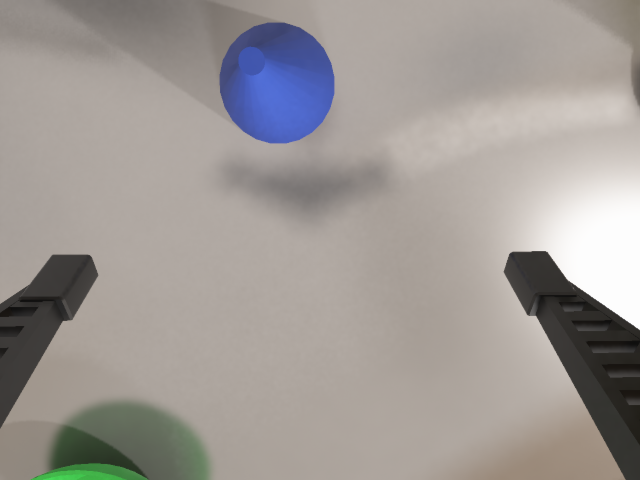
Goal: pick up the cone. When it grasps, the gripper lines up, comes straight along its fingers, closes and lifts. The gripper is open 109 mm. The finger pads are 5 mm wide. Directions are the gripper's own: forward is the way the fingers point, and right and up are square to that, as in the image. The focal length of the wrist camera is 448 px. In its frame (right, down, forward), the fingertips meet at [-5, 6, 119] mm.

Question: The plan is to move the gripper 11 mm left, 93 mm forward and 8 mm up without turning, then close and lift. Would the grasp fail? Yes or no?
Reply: Yes

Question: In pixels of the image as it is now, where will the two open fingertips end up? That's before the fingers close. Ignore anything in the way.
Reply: [149, 112] and [407, 112]

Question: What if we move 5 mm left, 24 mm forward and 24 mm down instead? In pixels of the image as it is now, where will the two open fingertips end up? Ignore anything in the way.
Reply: [126, 276] and [448, 273]

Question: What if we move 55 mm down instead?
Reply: [142, 393] and [465, 389]
